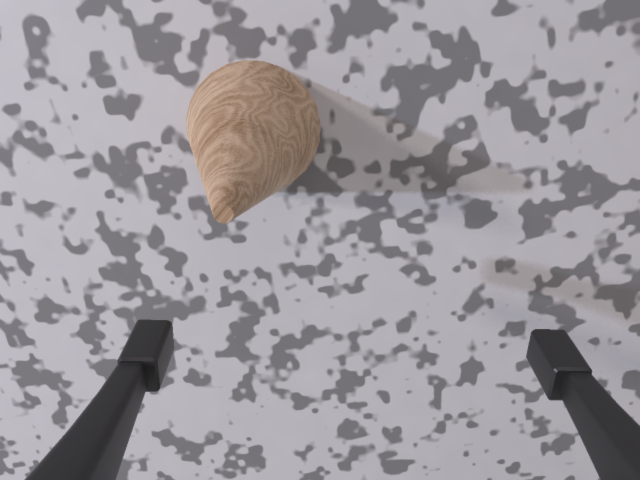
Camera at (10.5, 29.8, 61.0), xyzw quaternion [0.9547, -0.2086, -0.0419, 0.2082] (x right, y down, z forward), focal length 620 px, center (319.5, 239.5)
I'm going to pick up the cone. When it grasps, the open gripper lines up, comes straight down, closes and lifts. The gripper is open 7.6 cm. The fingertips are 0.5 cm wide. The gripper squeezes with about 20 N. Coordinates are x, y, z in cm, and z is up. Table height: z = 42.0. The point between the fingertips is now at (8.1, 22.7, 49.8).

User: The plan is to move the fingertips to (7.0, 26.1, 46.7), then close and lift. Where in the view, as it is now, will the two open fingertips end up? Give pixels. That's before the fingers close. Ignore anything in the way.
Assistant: (89, 173) and (404, 182)

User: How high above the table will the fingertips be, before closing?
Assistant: 4.7 cm

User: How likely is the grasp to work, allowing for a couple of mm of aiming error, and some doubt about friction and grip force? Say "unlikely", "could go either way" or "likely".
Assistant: likely
